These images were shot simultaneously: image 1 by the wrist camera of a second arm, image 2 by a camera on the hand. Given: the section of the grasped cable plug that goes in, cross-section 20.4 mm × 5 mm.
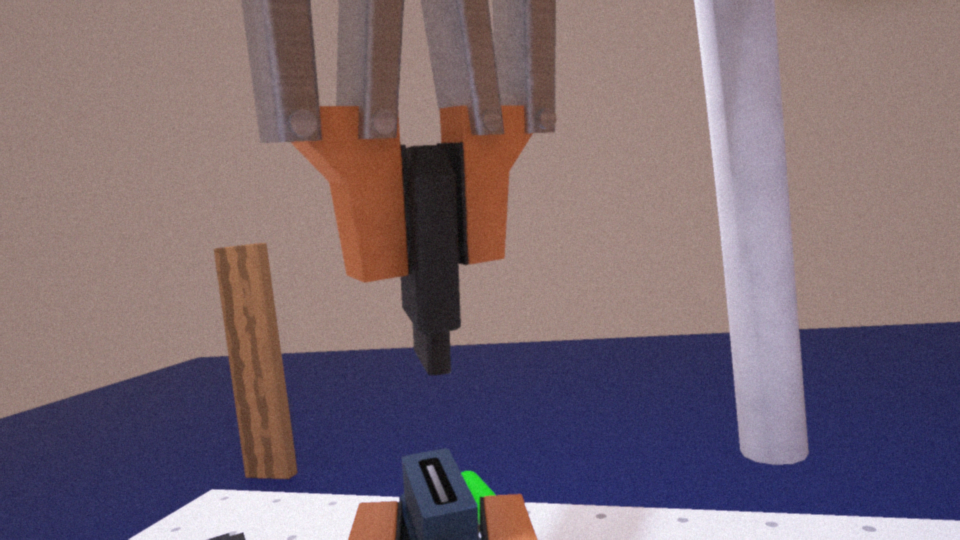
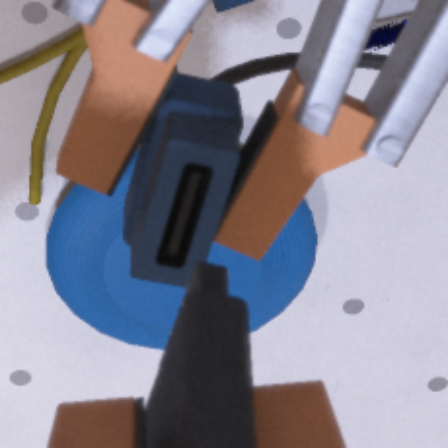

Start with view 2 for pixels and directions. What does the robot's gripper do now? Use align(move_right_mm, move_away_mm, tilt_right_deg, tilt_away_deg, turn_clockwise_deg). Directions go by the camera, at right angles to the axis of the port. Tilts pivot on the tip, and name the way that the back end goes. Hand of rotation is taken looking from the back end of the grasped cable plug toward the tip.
align(-0.7, 1.9, 2, -2, -2)
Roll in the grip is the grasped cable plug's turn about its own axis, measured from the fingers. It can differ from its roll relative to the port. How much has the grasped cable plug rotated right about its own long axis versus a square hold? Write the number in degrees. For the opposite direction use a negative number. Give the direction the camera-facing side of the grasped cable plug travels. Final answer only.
18.8
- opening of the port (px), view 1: (436, 479)
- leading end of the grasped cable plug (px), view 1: (431, 360)
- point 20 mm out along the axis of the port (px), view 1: (432, 400)
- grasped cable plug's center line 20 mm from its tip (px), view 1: (427, 272)
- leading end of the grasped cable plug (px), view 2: (193, 318)
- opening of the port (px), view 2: (184, 216)
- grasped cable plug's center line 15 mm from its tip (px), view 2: (192, 392)
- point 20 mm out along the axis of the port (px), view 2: (187, 287)
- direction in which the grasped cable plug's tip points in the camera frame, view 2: [-0.09, -0.35, 0.93]
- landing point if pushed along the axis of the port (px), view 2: (187, 206)
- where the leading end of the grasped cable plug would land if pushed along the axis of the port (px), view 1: (438, 484)
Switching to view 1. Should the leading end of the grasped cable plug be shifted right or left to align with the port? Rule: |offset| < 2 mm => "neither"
neither
